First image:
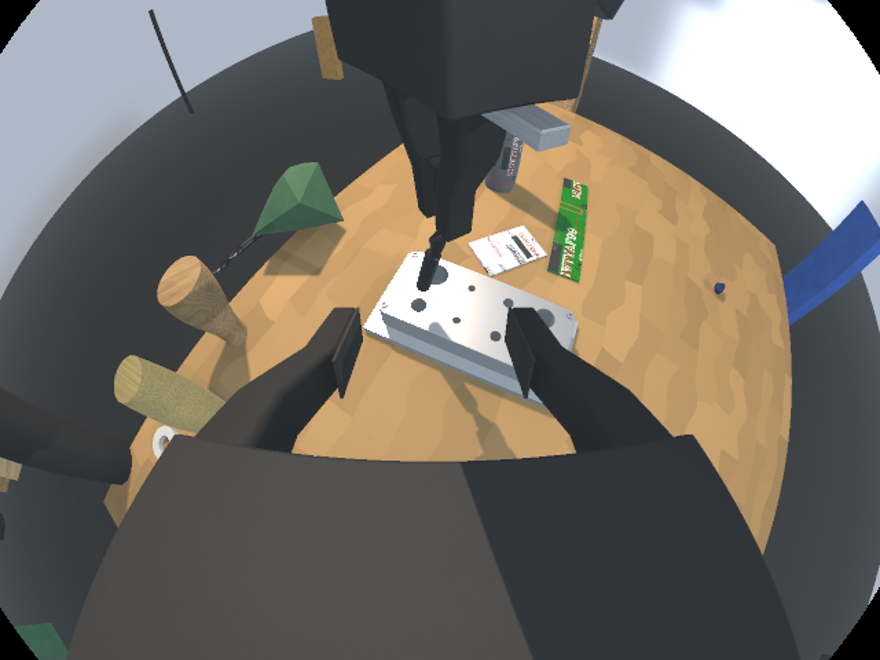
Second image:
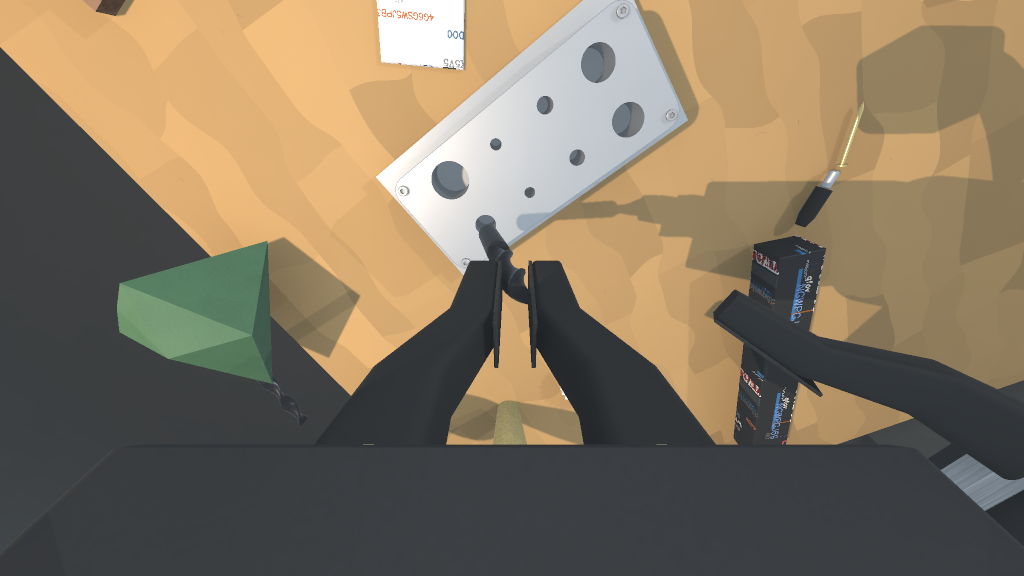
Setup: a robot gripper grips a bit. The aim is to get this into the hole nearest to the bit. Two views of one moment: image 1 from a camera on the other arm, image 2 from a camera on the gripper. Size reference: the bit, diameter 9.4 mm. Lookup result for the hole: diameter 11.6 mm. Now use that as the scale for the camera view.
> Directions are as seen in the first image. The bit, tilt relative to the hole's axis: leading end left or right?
Left
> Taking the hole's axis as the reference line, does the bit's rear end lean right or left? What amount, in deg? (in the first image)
10° right
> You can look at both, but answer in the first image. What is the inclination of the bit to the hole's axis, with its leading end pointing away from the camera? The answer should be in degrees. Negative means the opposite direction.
4
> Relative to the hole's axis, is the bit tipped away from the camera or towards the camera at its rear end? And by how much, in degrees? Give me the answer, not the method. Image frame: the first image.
4° towards
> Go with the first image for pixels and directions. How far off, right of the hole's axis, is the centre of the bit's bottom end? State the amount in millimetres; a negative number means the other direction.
3.6
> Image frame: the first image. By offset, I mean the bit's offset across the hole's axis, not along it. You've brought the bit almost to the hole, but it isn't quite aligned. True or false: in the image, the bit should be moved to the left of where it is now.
True
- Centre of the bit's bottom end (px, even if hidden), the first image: [422, 286]
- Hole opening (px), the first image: [418, 305]
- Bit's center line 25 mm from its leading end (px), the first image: [429, 265]
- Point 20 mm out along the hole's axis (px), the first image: [417, 290]
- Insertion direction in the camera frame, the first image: [-0.01, 0.43, 0.90]
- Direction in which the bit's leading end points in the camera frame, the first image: [-0.18, 0.37, 0.91]
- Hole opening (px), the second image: [485, 225]
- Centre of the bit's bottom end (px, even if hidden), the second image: [488, 234]
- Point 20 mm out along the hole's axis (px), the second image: [484, 236]
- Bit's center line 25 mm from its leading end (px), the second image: [494, 245]
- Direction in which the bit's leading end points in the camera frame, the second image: [-0.18, -0.33, 0.93]
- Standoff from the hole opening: 24.9 mm
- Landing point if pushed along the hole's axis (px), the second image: [488, 219]
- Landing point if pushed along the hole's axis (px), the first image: [423, 305]
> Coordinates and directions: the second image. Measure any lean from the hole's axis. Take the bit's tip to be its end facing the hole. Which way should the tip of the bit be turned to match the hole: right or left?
Right
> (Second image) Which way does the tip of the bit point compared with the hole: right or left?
Left
